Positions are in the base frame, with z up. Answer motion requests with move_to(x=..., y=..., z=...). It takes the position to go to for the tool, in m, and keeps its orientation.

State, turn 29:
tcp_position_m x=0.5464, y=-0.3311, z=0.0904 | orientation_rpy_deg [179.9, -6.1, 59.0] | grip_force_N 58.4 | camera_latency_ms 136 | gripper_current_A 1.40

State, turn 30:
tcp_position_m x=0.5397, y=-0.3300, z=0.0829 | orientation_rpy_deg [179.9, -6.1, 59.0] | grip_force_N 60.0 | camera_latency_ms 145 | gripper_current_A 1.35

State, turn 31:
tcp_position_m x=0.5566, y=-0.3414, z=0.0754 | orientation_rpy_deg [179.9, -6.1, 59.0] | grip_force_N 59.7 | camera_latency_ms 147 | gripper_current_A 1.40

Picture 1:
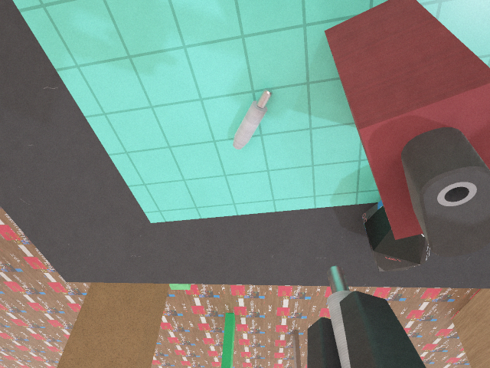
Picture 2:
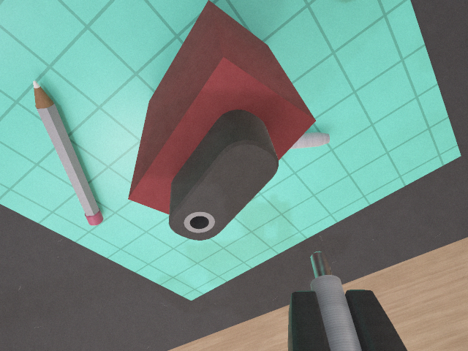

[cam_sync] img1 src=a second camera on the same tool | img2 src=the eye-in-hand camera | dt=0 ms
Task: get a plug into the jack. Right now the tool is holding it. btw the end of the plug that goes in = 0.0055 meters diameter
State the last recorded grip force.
59.7 N
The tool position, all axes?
x=0.5566, y=-0.3414, z=0.0754
